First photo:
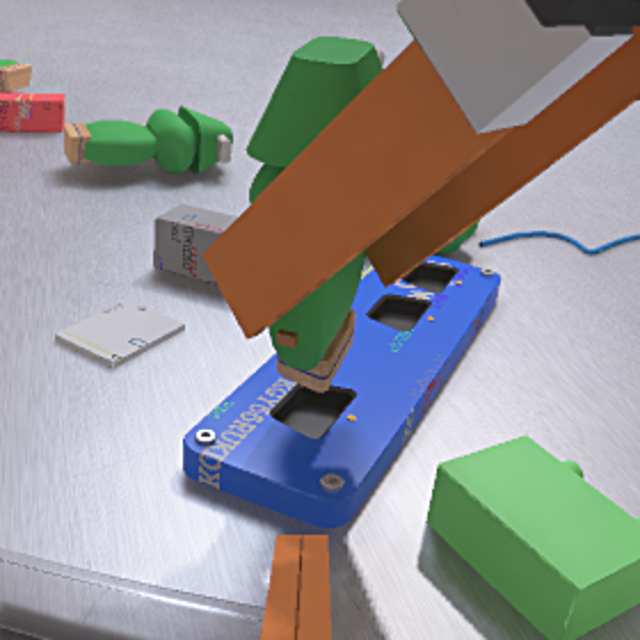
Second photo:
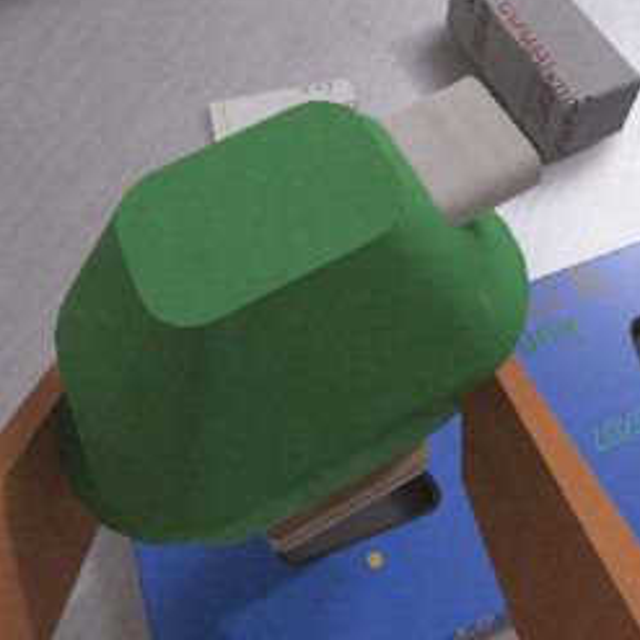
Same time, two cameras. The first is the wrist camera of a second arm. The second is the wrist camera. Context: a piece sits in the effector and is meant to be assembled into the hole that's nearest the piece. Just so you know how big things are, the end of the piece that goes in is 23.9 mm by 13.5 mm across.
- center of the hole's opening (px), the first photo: [312, 405]
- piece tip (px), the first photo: [314, 361]
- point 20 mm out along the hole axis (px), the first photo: [320, 336]
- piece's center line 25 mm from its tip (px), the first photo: [320, 270]
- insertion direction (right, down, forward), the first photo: [-0.09, 0.92, 0.38]
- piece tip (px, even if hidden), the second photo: [333, 464]
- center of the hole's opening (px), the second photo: [347, 484]
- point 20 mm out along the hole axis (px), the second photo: [352, 443]
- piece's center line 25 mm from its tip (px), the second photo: [318, 411]
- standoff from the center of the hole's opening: 14 mm
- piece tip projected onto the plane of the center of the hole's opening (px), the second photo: [331, 492]
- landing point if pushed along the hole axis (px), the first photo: [308, 411]
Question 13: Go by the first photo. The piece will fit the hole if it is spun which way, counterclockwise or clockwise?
clockwise
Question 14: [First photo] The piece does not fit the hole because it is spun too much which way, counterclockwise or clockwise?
counterclockwise
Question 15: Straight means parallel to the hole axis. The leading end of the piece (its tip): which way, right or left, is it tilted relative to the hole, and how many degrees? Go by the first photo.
Right, 2°
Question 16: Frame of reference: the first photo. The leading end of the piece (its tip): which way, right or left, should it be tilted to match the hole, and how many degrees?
Left, 2°
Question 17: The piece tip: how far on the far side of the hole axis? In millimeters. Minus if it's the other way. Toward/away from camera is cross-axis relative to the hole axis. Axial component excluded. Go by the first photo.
-3
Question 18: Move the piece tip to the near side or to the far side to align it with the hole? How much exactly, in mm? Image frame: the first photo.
far side, 3 mm
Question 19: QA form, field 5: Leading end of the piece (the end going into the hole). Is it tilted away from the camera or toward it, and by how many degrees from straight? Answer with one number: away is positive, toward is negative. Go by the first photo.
6°
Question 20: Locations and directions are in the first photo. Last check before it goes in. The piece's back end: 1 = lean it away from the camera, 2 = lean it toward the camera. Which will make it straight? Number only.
1
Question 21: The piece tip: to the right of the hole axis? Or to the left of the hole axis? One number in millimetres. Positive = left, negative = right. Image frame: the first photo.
1
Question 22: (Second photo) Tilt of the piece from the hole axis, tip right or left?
right
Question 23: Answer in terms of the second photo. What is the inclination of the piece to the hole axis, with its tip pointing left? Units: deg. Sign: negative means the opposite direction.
-5
